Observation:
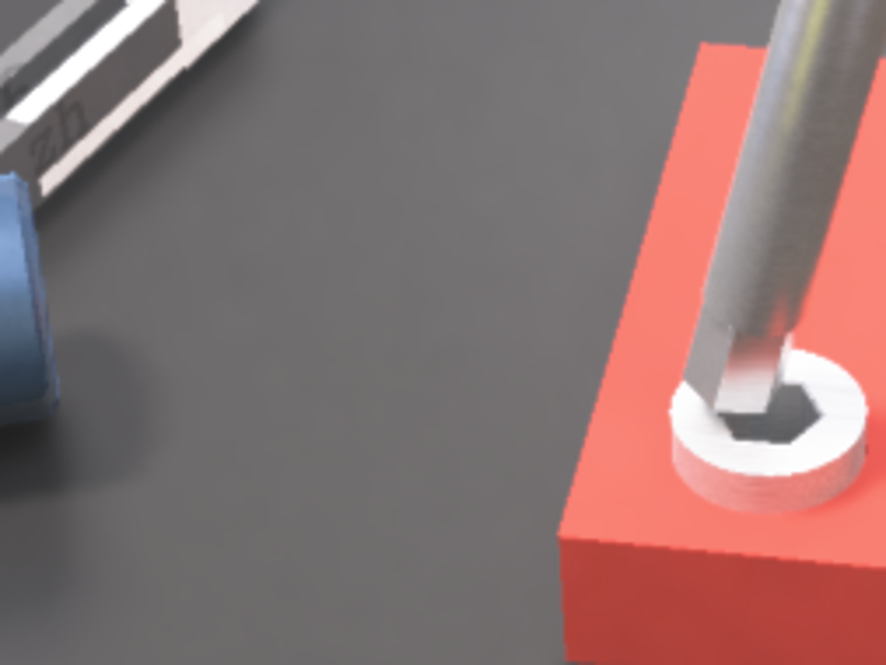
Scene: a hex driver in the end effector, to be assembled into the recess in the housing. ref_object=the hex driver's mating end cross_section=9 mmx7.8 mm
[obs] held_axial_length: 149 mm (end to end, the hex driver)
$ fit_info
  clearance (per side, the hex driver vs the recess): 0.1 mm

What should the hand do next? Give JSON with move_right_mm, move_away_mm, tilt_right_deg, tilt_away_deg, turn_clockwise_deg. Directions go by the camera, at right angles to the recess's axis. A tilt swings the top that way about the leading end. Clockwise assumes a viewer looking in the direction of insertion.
{"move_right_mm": 3.3, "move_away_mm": -1.2, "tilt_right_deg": -12, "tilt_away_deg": 3, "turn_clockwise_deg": 18}
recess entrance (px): [768, 410]
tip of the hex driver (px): [730, 384]
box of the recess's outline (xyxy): [718, 379, 819, 442]
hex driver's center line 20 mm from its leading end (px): [779, 213]
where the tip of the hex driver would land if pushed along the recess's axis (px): [730, 402]
